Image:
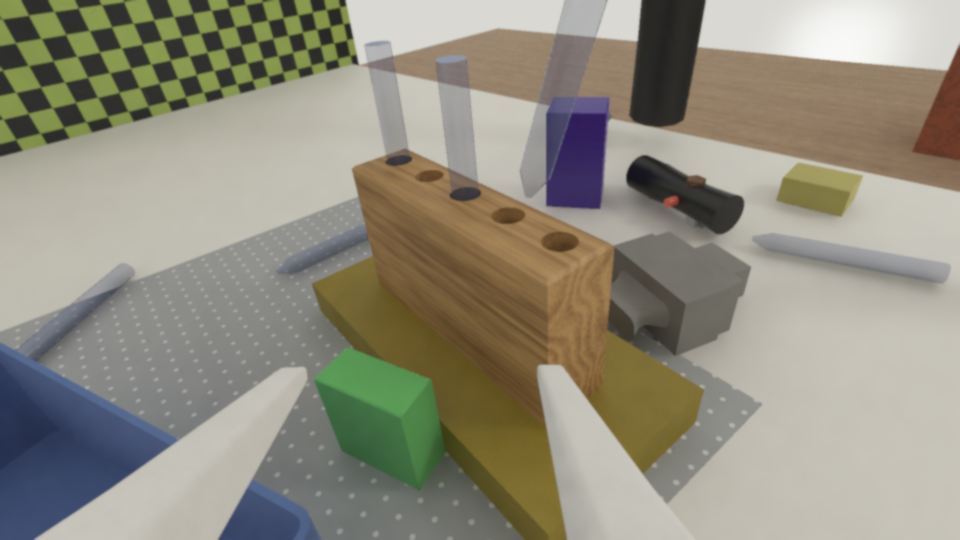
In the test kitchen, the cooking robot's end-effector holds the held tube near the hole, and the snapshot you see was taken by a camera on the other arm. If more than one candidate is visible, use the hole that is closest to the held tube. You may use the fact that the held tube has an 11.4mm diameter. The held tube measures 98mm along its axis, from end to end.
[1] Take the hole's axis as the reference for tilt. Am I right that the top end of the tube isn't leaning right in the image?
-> No
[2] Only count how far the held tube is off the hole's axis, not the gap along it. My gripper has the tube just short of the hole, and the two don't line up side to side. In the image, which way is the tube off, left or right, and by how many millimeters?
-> Right, 8 mm
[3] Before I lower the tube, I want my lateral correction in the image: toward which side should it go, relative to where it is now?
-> The left.
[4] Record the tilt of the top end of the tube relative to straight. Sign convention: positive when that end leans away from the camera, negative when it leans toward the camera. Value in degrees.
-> -11°
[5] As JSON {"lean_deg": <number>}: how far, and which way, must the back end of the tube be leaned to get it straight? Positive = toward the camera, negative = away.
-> {"lean_deg": -11}
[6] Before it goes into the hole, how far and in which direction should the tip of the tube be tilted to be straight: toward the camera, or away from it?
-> 11° toward the camera
